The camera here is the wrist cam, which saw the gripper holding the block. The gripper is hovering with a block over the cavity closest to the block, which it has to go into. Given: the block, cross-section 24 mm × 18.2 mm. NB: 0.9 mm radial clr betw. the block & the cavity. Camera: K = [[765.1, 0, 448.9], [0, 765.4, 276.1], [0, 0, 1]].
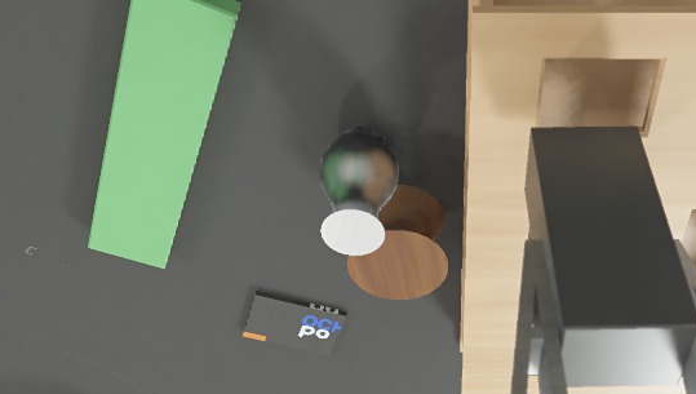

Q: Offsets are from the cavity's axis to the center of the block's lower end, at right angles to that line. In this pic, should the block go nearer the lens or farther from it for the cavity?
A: Nearer
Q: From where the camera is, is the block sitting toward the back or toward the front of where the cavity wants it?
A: back
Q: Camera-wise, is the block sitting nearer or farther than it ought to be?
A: farther
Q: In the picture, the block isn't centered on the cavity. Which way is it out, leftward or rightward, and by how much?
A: Leftward, 7.1 mm
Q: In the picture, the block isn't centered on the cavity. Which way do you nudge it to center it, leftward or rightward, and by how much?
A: Rightward, 7.1 mm
